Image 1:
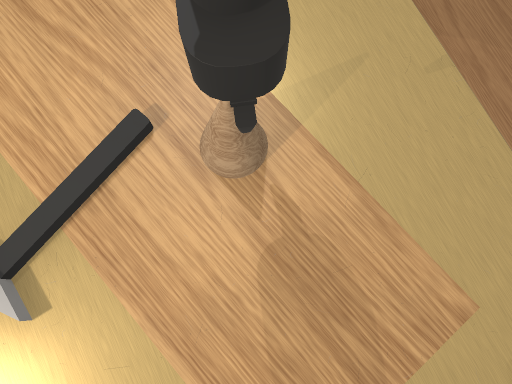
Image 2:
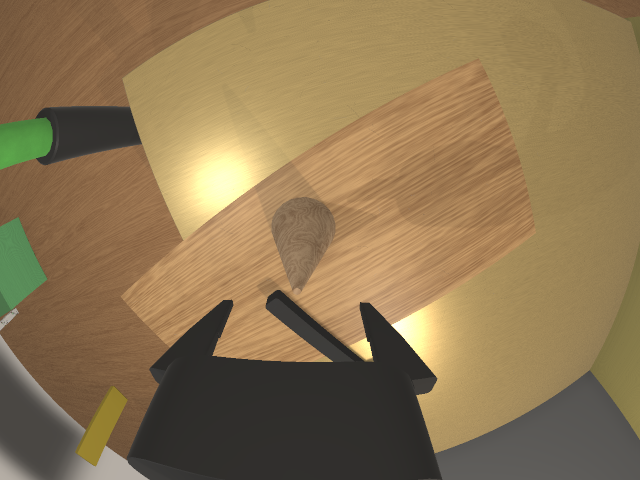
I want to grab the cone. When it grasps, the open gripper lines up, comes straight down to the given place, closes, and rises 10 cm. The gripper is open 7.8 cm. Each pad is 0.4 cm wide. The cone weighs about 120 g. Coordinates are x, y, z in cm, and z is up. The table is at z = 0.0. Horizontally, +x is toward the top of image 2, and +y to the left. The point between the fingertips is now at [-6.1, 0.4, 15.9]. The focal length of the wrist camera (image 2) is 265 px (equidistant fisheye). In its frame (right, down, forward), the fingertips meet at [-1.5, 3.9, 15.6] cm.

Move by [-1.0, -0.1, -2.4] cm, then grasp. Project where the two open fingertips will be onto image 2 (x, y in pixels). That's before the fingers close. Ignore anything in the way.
[245, 293] and [355, 295]

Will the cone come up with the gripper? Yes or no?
No
